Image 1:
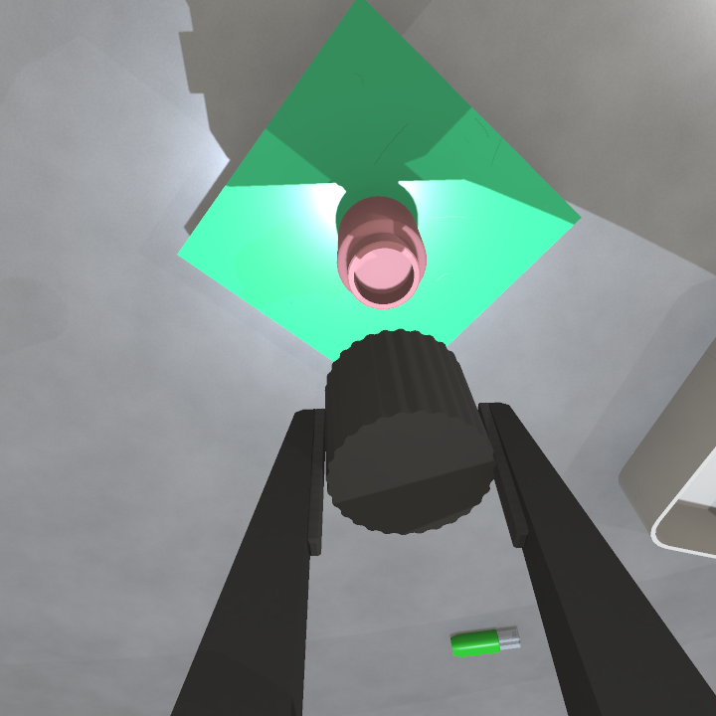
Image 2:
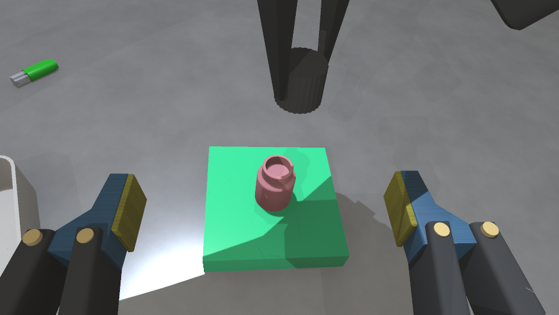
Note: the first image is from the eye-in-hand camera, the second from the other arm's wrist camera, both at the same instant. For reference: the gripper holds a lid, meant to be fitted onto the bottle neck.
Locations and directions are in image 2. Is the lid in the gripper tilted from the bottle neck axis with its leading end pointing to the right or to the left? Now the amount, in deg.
right, 3°
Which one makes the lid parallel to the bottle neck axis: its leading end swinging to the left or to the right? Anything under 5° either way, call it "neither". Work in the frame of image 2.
neither
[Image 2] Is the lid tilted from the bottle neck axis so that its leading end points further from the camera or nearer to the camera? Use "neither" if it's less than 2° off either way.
neither
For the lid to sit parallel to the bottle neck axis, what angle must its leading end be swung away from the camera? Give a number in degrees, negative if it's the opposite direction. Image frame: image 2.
-1
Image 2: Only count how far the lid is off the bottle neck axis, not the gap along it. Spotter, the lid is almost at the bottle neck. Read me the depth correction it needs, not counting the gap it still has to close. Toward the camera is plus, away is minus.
-0.7 mm
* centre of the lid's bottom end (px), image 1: (394, 388)
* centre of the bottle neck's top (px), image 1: (384, 277)
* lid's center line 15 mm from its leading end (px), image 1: (403, 434)
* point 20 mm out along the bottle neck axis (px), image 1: (387, 302)
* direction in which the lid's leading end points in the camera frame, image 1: [-0.07, -0.53, 0.85]
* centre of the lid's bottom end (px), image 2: (297, 97)
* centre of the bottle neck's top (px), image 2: (278, 166)
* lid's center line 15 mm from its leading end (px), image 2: (300, 78)
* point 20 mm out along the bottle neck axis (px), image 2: (281, 149)
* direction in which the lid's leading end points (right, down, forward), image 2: [-0.07, 0.64, 0.77]
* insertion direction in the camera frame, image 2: [-0.12, 0.64, 0.76]
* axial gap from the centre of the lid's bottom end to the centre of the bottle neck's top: 72.3 mm
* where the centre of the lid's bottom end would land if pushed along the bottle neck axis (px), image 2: (283, 167)
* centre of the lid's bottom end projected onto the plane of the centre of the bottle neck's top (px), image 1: (378, 265)
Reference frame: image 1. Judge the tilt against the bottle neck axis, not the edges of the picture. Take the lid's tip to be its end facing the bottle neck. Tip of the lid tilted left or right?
Left
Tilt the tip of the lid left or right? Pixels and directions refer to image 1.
Right
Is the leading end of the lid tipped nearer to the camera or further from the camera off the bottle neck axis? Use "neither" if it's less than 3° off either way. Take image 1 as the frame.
neither
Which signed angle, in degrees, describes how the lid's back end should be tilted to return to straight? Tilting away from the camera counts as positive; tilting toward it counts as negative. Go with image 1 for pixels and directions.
-2°
